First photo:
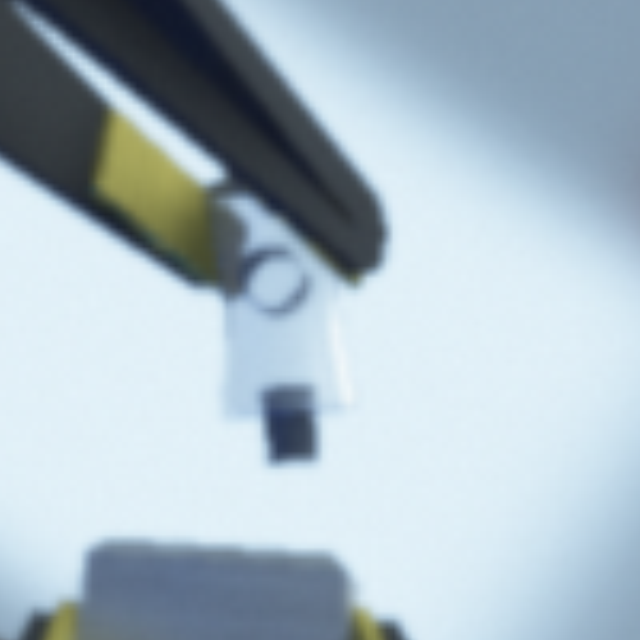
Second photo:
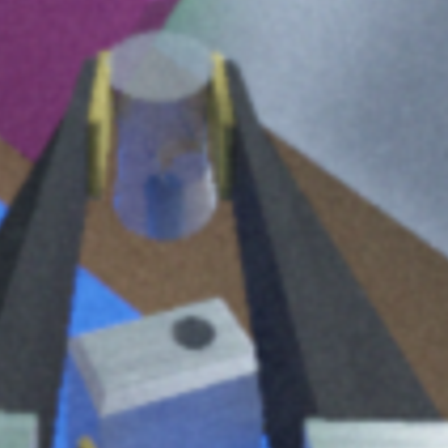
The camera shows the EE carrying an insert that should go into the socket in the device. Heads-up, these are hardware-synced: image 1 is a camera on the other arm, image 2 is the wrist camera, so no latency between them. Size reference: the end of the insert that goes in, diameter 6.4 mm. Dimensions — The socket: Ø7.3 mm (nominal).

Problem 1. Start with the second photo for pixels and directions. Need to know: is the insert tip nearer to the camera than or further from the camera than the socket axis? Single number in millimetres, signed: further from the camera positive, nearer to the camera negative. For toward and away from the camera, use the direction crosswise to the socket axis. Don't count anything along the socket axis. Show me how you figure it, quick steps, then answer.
The second photo: tip at [165, 227], socket at [193, 332]
The first photo: tip at [293, 464], socket at [276, 555]
Let g be the gap along the axis, d the offset away from the second photo's camera, and s the offset to the right in the second photo
s ≈ -5.1 mm
In the second photo it looks 15.1 mm out along the axis: 0.76 g + 0.65 d + 0.01 s = 15.1
In the first photo it looks 10.4 mm out along the axis: 0.99 g - 0.09 d + 0.06 s = 10.4
Solving: g = 11.7 mm, d = 9.6 mm
Answer: 9.6
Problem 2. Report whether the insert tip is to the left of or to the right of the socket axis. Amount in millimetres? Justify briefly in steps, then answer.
Tip at [165, 227], socket at [193, 332]
Gap along the axis ≈ 11.7 mm
Pushed straight in, it lands at [163, 288]
Its miss has a component of 31.8 px to the left
Scale that way ≈ 6.24 px/mm
Offset = 31.8 / 6.24 = 5.1 mm
Answer: Left, 5.1 mm
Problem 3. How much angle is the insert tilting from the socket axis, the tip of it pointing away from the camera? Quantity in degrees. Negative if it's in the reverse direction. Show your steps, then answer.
Tip at [165, 227]
30 mm back along its center line: [160, 78]
If it were straight, that would be at [172, 57]
The difference has a component of 18.3 px nearer to the camera
At about 3.03 px/mm, that's 18.3 / 3.03 = 6.0 mm
Its tail end leans asin(6.0 / 30) = 12° that way, so its tip points further from the camera
Answer: 12
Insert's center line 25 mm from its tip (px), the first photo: [277, 248]
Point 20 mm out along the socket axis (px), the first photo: [291, 370]
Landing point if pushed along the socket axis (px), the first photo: [285, 566]
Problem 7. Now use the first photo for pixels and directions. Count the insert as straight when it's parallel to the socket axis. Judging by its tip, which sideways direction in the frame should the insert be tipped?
Left
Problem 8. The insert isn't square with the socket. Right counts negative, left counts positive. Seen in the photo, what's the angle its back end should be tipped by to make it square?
-9°
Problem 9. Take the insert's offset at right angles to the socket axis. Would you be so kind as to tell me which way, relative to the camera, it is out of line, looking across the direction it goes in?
Away from the camera
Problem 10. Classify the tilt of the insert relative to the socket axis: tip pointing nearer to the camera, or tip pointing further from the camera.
Further
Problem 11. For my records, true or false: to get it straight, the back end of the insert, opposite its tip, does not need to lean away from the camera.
False
